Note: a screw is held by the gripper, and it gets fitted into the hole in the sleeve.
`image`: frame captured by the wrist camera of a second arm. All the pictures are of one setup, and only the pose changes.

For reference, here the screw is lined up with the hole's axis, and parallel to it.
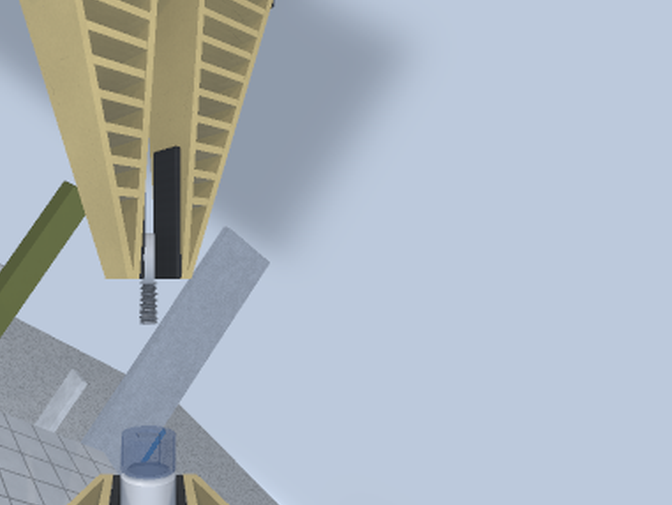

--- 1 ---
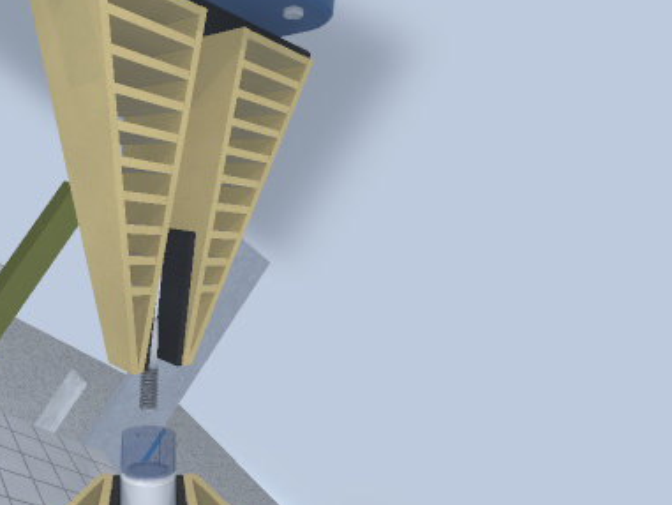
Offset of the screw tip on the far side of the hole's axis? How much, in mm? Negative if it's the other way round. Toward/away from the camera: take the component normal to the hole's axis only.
2
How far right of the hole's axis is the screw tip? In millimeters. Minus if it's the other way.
0
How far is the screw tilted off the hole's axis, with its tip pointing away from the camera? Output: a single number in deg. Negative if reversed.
-3
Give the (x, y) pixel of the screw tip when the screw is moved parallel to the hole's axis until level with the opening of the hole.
(148, 431)

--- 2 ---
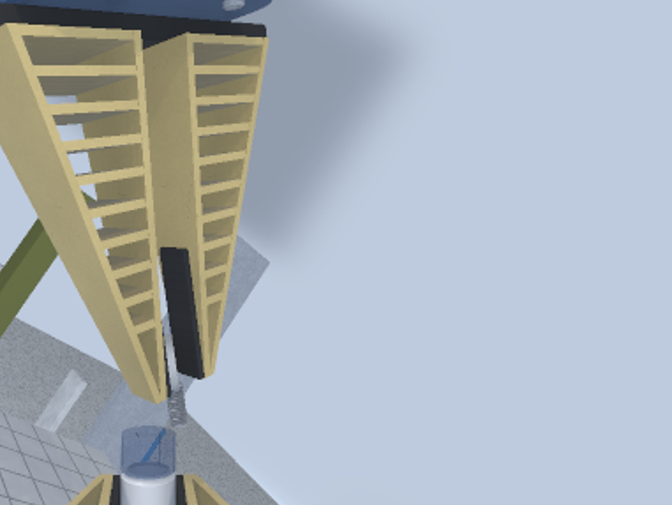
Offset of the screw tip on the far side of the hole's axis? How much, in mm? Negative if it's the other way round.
7
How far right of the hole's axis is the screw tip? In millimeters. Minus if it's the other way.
8
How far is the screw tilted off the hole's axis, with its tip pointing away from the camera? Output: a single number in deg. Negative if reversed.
9
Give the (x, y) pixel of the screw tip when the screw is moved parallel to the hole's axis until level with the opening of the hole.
(179, 426)

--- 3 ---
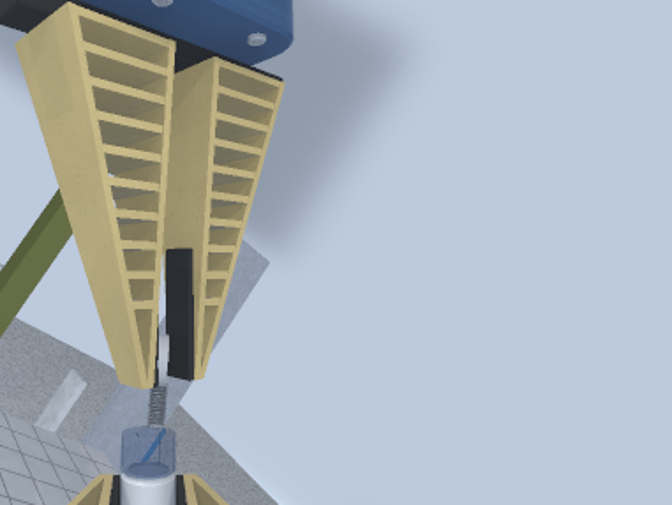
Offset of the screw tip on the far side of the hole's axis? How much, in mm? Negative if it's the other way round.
4
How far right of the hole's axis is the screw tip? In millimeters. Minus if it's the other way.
2
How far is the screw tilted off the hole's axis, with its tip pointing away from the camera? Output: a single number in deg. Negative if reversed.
-4
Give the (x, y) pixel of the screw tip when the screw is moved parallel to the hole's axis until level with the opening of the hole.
(155, 428)

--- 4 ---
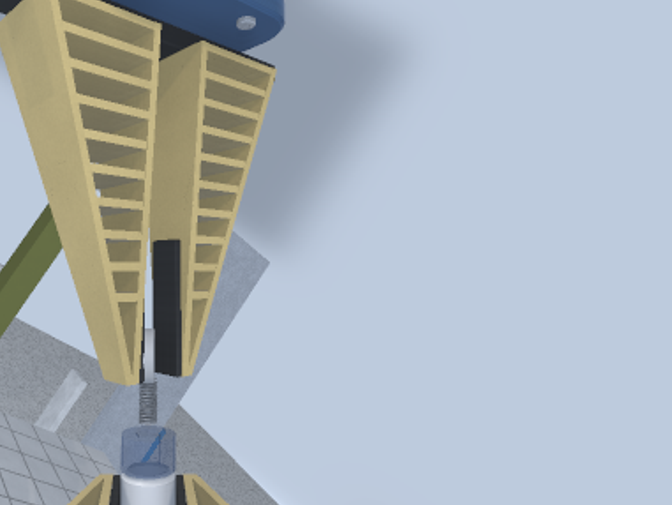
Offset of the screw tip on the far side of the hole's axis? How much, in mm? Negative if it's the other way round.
0
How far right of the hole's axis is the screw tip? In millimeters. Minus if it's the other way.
0
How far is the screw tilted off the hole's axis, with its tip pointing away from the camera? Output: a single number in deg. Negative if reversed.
0
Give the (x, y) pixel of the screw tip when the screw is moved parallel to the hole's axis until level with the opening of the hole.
(147, 433)

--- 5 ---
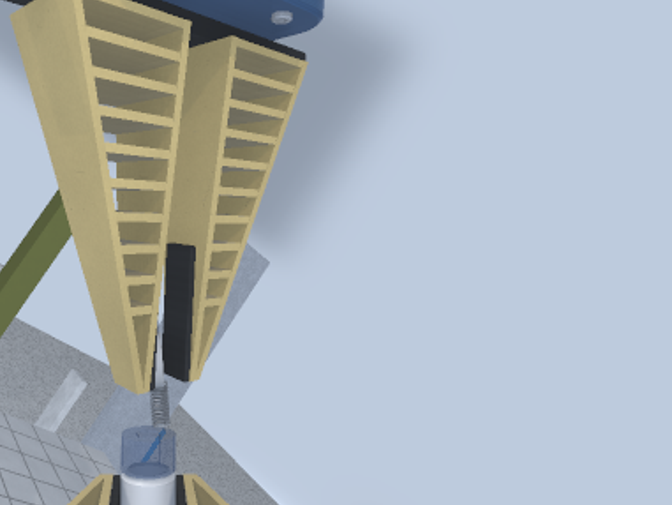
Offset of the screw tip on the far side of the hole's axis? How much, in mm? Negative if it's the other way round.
3
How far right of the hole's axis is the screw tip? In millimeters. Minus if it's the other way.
3
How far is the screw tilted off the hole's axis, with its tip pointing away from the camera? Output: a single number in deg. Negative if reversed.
3
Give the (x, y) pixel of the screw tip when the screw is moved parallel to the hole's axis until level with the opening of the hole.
(161, 430)

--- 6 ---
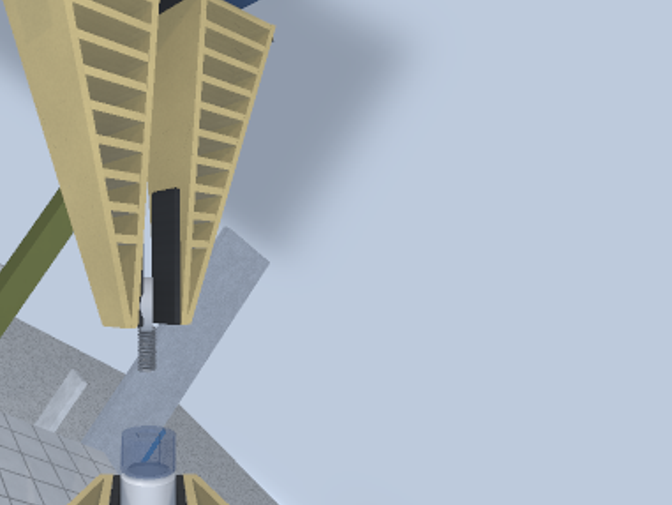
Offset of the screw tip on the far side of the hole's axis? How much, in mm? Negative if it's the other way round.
-2
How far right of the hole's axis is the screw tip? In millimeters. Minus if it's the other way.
0
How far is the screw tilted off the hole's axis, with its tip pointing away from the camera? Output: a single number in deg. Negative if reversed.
4
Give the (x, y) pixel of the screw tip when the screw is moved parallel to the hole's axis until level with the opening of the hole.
(146, 435)

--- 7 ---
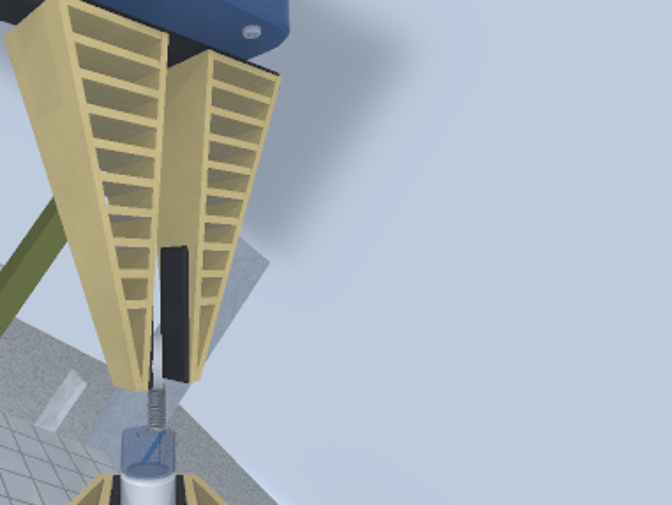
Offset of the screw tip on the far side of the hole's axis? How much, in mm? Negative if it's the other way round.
1
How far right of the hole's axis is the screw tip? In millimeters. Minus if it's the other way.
2
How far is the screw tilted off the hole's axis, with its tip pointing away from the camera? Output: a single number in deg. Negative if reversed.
0
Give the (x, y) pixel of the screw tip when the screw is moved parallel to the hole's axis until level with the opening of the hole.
(156, 431)
